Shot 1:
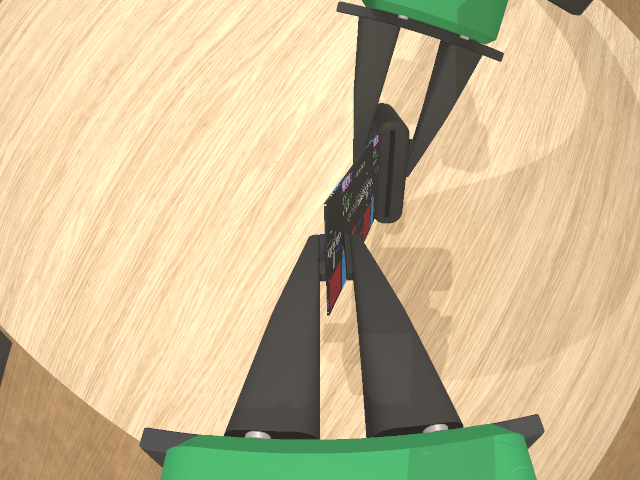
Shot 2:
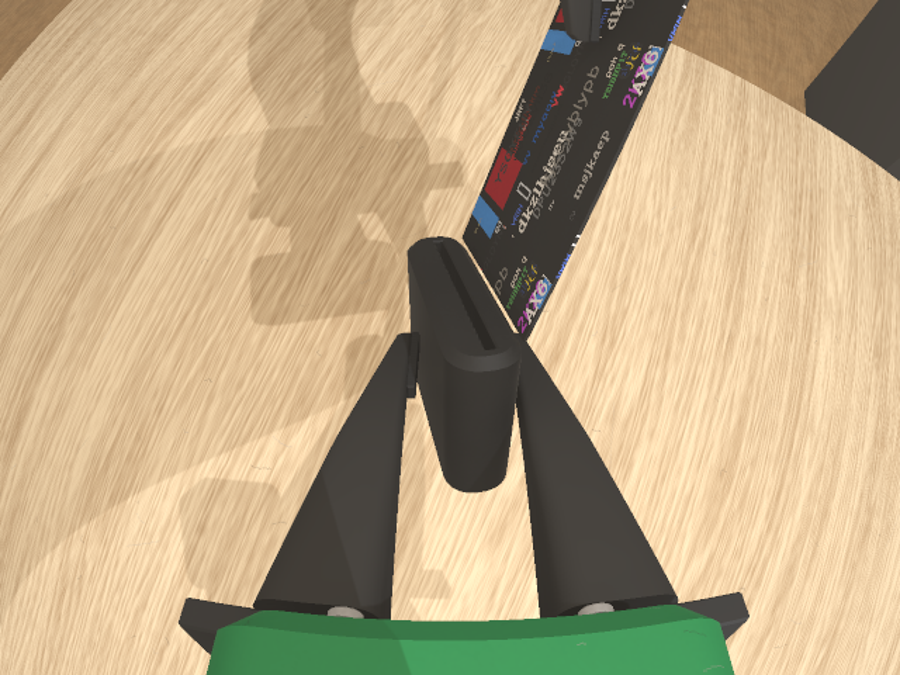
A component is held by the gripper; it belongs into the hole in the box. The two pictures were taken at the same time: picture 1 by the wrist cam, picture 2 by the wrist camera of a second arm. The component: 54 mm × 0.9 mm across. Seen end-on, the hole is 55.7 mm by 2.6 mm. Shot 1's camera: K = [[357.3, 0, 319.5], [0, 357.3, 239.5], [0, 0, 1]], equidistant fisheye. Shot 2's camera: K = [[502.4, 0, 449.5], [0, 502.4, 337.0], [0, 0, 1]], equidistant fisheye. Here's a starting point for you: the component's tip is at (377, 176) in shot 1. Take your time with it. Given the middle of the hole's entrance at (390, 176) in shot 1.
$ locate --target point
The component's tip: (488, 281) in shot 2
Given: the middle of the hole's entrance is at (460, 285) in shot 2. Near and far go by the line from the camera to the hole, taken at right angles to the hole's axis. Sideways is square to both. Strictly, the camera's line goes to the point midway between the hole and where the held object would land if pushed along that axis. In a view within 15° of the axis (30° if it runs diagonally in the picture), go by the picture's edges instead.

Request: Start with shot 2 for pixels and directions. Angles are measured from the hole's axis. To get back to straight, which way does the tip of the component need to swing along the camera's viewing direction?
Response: Away from the camera

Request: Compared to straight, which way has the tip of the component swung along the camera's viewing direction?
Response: Toward the camera

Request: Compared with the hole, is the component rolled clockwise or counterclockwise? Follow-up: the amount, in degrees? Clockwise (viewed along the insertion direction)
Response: Counterclockwise, 1°

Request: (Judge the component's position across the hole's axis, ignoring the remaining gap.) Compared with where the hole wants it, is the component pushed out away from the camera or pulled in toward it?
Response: Pushed out

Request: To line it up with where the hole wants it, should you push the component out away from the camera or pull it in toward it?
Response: Pull in

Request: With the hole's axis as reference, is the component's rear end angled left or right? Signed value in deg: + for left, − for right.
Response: -20

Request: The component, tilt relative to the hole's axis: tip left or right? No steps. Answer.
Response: Left

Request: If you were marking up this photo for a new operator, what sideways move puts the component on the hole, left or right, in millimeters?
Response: Left, 7.5 mm

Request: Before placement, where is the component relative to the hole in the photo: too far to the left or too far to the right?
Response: It's too far to the right.
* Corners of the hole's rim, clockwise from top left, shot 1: (390, 130), (395, 130), (388, 217), (384, 217)
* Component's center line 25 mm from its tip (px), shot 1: (366, 195)
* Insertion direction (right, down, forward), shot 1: [0.00, -0.58, 0.82]
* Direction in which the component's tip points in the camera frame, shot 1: [0.35, -0.54, 0.76]
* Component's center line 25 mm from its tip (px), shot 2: (527, 196)
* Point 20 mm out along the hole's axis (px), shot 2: (461, 213)
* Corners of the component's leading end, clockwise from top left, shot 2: (462, 240), (465, 241), (524, 338), (520, 338)
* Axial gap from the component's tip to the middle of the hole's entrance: 0.5 mm
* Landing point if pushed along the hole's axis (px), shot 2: (488, 283)
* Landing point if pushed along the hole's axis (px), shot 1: (377, 175)
